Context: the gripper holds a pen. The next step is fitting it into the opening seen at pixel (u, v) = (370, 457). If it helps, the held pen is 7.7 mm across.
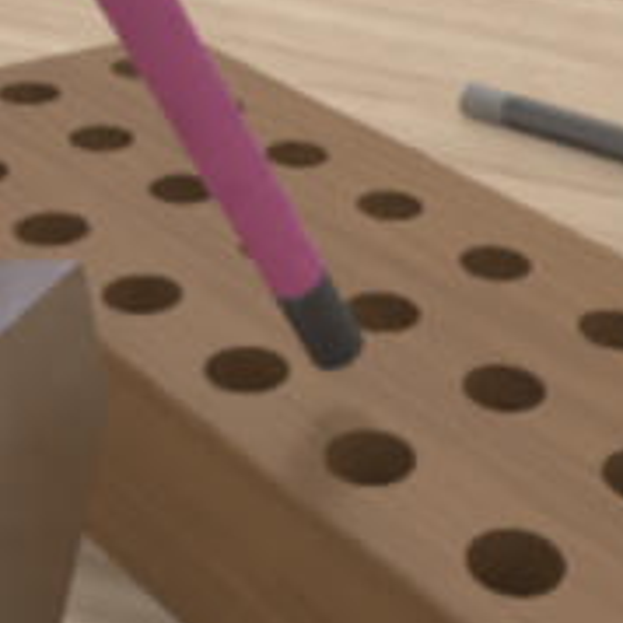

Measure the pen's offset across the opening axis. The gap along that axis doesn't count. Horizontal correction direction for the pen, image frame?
right
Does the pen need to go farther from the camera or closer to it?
Closer to the camera, by 13.1 mm.
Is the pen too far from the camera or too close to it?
Too far from the camera, by 13.1 mm.
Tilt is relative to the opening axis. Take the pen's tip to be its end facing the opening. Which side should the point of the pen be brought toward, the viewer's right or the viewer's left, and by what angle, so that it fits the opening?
The viewer's left, 25°
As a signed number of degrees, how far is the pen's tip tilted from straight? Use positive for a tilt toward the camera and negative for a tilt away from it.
-11°
